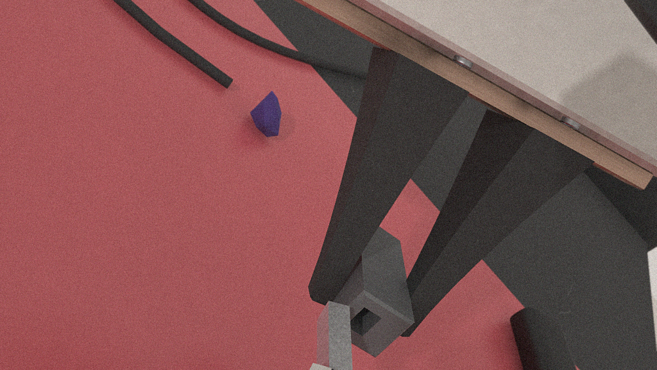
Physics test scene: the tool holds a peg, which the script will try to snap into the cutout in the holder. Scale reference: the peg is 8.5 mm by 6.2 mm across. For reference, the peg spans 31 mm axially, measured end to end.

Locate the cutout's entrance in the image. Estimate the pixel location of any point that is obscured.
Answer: x=363, y=322

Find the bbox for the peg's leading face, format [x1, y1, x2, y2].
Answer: [317, 300, 349, 324]

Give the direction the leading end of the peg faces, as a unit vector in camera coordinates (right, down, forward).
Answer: [-0.02, -0.60, 0.80]

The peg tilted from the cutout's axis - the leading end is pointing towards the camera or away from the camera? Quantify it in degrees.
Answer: 9 degrees towards

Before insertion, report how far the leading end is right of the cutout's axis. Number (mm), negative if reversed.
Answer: -8.4

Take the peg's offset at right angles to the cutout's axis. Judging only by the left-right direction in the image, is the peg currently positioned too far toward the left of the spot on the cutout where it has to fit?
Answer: Yes

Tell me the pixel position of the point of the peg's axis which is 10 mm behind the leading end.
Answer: x=333, y=343

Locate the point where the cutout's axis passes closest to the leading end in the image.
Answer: x=363, y=329

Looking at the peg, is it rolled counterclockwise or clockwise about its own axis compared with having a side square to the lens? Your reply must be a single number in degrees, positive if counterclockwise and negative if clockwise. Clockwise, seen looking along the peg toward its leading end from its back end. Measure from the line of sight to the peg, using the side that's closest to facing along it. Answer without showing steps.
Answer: -23

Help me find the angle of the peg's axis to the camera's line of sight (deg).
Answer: 50

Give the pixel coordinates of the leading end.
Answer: x=333, y=313

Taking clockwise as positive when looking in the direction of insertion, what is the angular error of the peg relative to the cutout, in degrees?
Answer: -16°

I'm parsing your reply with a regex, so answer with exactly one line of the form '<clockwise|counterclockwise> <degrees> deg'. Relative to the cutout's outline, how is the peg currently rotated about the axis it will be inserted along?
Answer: counterclockwise 16 deg

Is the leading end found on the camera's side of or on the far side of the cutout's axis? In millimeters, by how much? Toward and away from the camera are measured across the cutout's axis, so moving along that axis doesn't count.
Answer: 6.2 mm to the camera's side

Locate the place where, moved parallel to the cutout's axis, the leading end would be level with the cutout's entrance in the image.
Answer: x=333, y=305

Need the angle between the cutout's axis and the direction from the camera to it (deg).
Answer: 42

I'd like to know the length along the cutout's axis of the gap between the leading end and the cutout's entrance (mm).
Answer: 3.1
